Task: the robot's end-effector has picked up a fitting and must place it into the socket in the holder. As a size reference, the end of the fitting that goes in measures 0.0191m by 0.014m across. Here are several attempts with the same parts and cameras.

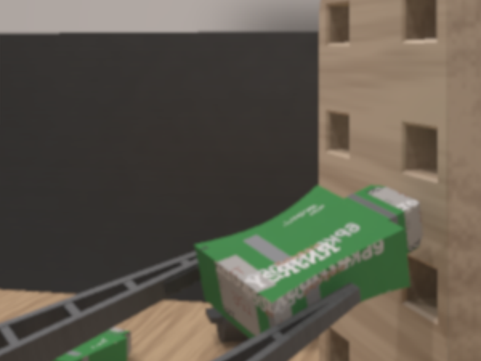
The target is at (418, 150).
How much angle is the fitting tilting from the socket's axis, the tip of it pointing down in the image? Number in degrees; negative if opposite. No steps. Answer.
-19
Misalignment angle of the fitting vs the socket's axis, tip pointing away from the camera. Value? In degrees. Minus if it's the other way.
9
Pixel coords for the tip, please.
(403, 210)

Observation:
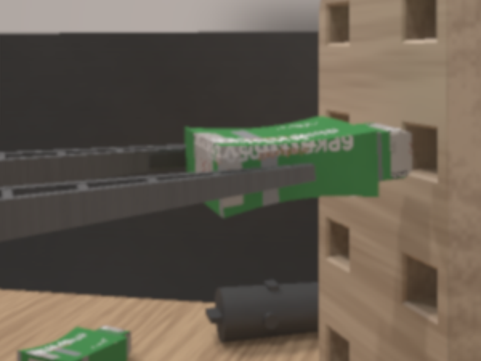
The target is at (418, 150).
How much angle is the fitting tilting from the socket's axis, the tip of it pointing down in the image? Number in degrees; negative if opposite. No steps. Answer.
-3
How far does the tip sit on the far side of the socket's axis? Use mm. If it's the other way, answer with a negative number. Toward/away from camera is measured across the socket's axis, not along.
-1.6
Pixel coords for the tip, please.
(398, 148)

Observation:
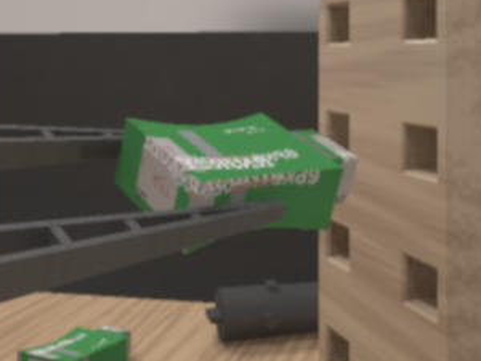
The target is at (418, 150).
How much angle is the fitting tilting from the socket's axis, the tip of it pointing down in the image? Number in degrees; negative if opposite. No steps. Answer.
-2
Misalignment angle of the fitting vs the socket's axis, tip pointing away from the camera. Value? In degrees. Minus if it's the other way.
18
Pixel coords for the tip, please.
(336, 164)

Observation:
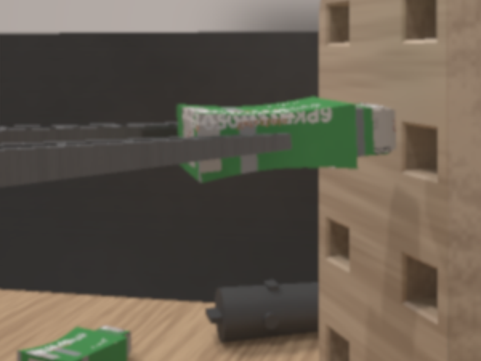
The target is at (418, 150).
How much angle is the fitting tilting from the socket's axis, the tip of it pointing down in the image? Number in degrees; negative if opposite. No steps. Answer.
-2
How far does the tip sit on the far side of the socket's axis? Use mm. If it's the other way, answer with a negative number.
3.1
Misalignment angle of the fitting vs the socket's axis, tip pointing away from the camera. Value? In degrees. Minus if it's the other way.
-5
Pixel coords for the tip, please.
(385, 126)

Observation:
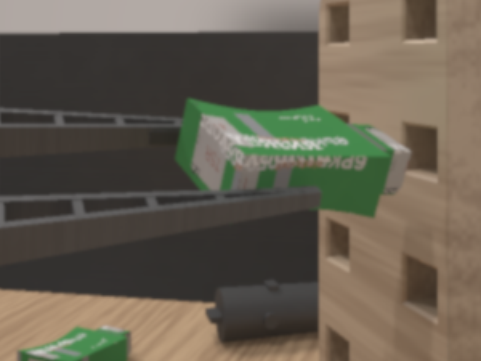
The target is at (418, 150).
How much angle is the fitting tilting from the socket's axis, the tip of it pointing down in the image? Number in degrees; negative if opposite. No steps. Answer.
3
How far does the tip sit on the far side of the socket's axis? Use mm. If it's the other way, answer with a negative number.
-1.2
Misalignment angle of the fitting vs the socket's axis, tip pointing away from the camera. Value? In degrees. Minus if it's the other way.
11
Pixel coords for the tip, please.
(391, 158)

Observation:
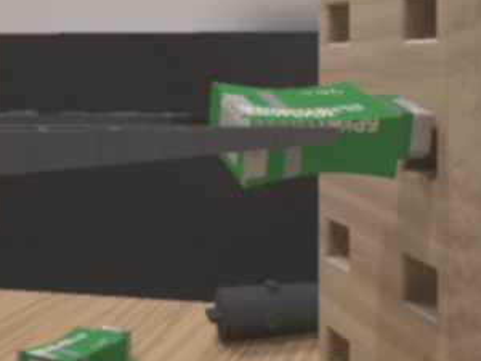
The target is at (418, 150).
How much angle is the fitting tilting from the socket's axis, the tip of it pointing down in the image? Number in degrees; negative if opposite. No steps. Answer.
0
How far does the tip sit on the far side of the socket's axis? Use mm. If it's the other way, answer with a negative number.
-1.2
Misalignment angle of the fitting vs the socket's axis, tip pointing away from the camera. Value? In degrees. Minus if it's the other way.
0
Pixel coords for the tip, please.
(418, 125)

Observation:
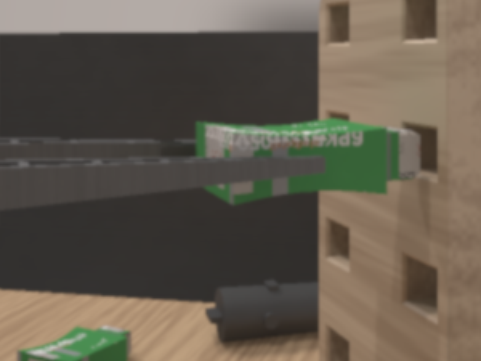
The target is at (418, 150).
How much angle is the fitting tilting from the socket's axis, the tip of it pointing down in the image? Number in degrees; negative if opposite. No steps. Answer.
0
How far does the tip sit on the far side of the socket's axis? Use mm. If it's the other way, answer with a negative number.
0.0
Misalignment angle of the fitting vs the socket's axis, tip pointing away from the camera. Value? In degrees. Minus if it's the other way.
0
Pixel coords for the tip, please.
(406, 151)
